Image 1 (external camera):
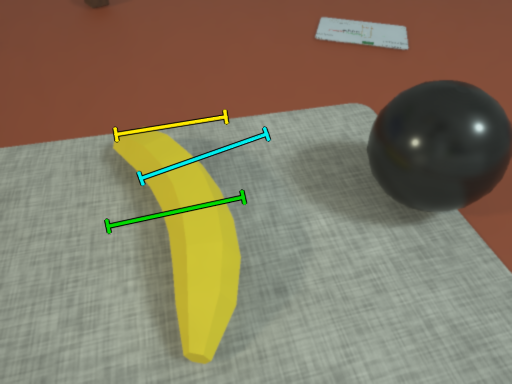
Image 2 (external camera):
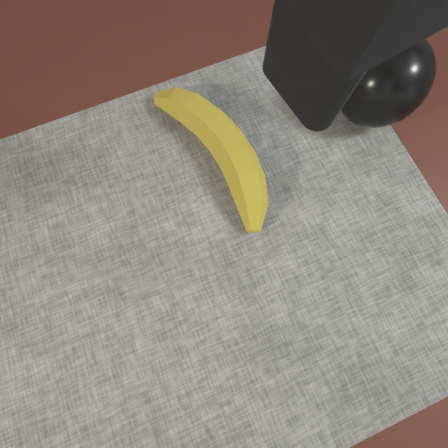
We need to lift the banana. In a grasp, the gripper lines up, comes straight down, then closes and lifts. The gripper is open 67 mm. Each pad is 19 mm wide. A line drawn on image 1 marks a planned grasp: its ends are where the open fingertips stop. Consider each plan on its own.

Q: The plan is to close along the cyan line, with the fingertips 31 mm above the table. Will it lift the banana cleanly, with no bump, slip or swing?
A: No.

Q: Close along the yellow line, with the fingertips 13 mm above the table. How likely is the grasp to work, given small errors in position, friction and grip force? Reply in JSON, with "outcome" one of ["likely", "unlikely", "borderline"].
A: {"outcome": "unlikely"}
